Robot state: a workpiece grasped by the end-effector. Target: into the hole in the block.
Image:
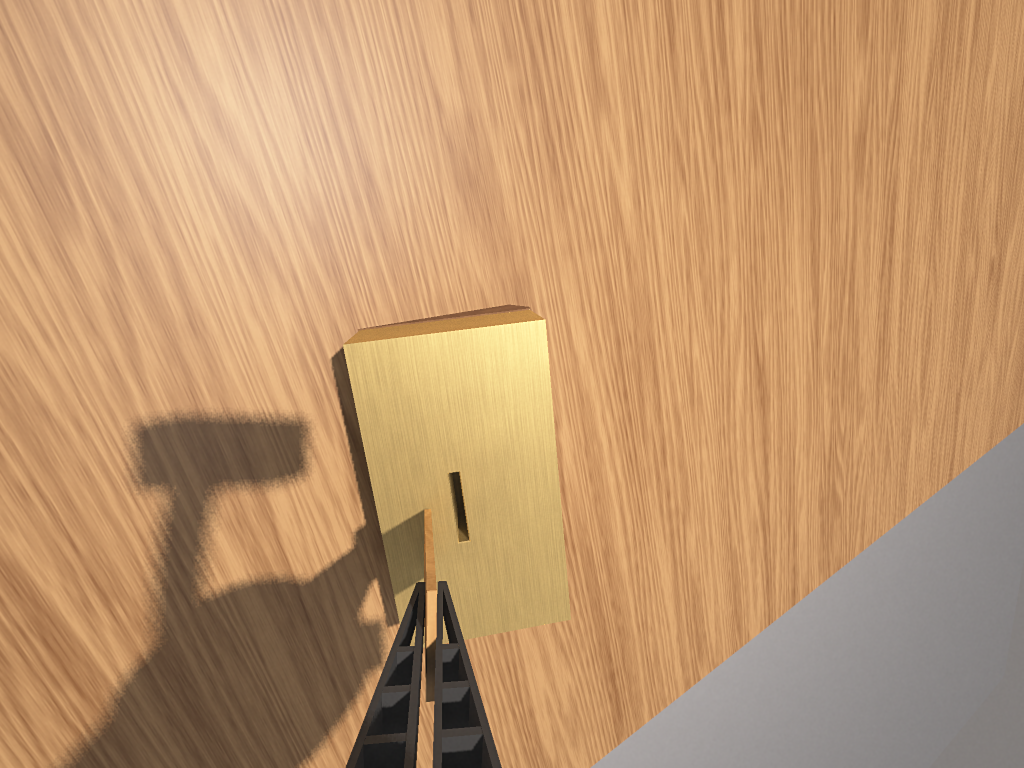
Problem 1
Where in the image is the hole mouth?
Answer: (459, 508)
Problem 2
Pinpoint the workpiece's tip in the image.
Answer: (427, 545)
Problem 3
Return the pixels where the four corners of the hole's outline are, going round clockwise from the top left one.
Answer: (448, 473), (459, 472), (469, 541), (458, 542)
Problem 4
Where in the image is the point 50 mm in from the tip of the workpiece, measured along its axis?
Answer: (429, 613)
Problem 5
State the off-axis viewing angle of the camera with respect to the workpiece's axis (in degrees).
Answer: 21°
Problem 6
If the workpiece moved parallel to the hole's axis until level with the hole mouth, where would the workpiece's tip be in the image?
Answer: (427, 540)
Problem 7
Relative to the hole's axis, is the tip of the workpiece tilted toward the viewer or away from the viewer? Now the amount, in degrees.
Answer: Away, 12°
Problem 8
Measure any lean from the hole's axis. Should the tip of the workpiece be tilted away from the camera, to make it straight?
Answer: No
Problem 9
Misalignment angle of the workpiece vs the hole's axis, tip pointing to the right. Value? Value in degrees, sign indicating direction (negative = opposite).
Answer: -3
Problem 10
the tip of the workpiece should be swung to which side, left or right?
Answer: right
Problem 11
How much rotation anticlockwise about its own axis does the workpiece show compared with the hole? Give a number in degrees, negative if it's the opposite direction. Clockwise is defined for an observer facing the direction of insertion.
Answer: -9
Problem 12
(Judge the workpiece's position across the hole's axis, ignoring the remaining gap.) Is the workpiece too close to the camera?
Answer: No.
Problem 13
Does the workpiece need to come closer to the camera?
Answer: Yes.
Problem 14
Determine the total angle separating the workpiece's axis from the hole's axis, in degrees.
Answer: 12°
